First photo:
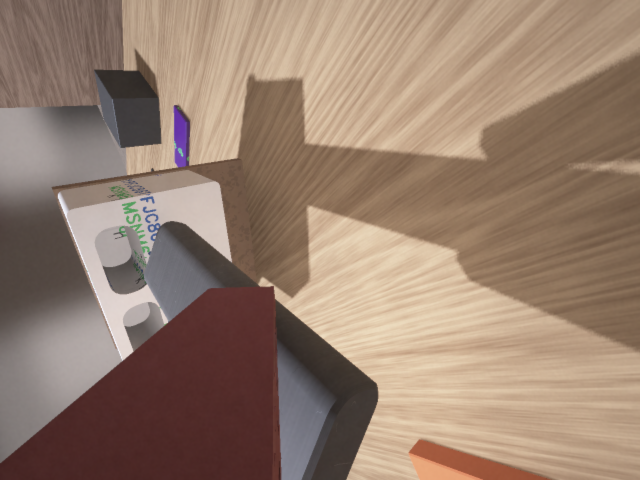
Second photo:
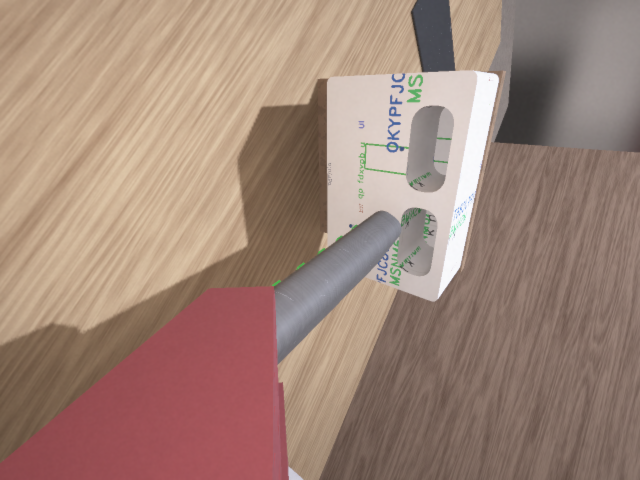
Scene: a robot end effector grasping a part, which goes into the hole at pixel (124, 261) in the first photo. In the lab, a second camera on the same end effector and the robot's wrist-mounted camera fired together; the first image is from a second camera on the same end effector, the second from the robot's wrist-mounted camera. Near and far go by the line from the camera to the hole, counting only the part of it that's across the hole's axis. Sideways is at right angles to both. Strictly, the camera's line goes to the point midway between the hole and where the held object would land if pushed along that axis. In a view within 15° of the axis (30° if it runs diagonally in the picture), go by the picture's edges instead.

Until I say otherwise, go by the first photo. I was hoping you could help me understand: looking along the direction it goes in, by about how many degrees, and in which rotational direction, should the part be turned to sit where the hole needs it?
29° counterclockwise
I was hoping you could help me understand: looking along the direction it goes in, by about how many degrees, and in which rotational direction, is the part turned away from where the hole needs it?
29° clockwise
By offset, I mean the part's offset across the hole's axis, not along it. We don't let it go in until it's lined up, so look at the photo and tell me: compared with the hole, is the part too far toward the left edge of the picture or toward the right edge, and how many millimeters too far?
Toward the right edge, 16.6 mm
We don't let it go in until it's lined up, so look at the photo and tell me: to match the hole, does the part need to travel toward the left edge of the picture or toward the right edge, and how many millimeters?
Toward the left edge, 16.6 mm
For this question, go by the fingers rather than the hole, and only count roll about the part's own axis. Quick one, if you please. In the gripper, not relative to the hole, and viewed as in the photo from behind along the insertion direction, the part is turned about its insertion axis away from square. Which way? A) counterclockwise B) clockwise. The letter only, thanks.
B
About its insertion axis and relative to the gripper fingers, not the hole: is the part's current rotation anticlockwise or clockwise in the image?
clockwise
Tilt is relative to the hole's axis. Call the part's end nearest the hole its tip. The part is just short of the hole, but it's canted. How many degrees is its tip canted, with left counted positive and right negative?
-3°
